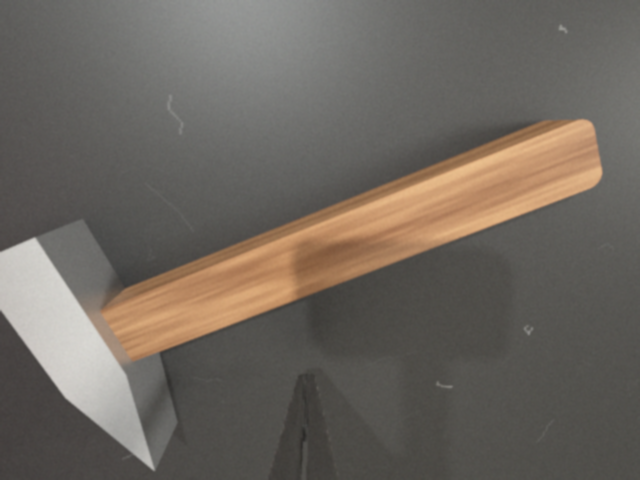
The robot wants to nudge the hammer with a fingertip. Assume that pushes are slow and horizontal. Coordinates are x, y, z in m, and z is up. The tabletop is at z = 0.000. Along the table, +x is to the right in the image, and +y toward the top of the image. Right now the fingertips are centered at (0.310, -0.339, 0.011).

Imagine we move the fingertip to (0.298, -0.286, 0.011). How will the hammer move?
It slides, and turns counterclockwise by about 20° (seen from above).

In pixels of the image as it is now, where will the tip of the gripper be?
(264, 231)

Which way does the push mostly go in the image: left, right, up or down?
up

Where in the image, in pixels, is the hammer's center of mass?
(116, 322)

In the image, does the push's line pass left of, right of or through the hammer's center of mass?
Right of it
